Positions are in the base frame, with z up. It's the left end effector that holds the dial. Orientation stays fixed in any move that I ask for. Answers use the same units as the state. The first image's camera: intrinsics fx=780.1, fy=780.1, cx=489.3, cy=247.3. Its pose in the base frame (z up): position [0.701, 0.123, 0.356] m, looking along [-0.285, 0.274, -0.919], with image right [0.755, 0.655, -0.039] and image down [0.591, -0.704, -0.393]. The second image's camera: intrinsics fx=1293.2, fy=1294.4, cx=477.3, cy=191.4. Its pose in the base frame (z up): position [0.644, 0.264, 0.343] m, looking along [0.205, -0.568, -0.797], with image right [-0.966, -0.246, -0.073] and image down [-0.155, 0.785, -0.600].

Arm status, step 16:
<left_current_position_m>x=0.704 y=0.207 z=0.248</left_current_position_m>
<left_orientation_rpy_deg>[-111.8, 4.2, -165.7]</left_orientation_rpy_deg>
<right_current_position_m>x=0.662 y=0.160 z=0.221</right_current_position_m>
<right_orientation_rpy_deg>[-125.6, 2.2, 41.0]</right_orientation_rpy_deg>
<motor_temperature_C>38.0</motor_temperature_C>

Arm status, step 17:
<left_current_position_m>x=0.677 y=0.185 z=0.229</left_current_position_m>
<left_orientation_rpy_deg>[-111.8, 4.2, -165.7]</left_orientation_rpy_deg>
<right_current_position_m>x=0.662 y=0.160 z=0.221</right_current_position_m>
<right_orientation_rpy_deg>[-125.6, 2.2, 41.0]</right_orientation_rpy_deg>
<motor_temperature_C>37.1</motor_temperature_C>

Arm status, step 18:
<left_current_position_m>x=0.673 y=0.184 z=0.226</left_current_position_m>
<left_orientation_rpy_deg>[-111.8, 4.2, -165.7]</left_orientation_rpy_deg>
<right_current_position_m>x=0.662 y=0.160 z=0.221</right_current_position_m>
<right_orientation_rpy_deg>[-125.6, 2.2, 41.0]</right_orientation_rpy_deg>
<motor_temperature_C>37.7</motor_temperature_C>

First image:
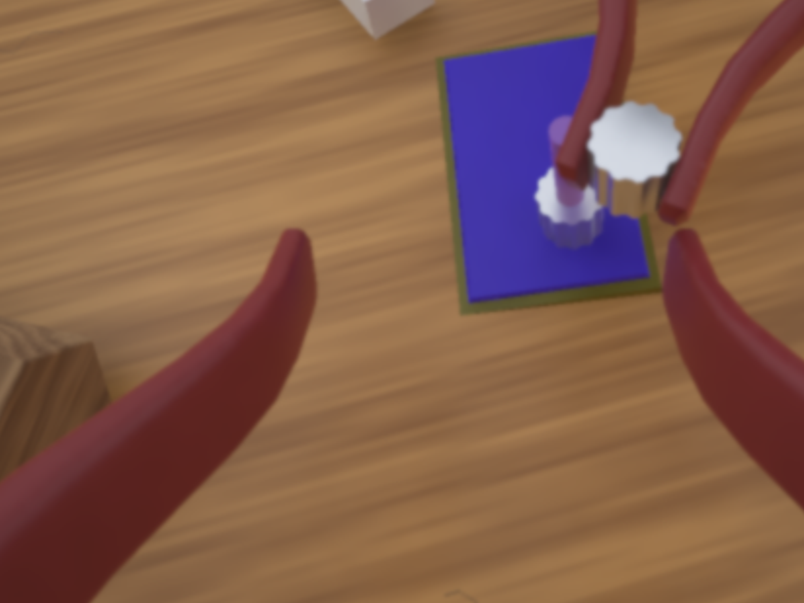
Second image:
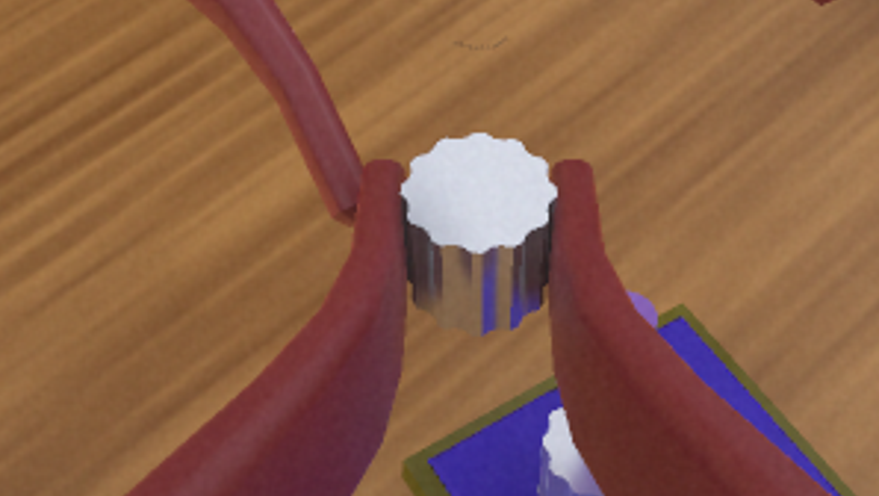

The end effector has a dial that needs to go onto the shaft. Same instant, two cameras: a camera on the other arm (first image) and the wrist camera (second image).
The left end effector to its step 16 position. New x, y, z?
x=0.704 y=0.207 z=0.248

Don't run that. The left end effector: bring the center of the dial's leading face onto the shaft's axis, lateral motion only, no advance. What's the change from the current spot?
x=-0.017 y=0.001 z=-0.001

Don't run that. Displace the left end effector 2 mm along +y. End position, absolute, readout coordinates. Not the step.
x=0.673 y=0.186 z=0.226
